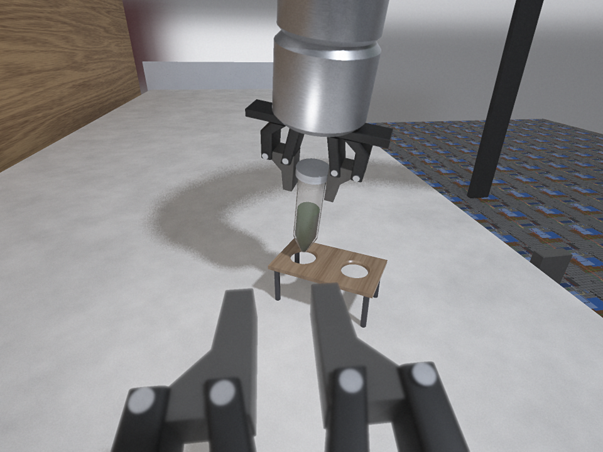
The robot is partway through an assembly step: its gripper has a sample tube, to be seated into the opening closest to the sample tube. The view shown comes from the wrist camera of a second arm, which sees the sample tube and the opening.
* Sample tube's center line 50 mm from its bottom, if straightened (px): [304, 198]
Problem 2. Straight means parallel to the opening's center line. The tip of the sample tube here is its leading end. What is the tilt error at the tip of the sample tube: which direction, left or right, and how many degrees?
Left, 4.3°
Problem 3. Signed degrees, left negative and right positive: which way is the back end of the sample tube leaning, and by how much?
+4.3°
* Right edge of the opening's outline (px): [316, 255]
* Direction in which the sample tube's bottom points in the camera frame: [-0.09, 0.75, 0.66]
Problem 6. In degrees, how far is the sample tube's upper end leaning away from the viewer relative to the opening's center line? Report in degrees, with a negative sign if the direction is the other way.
-13.3
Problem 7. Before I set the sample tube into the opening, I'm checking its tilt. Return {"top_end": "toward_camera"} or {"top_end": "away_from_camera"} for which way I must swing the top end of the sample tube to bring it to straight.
{"top_end": "away_from_camera"}
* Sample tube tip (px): [303, 250]
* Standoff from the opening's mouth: 5 mm
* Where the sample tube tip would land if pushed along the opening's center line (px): [303, 255]
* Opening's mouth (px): [303, 255]
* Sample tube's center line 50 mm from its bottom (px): [308, 206]
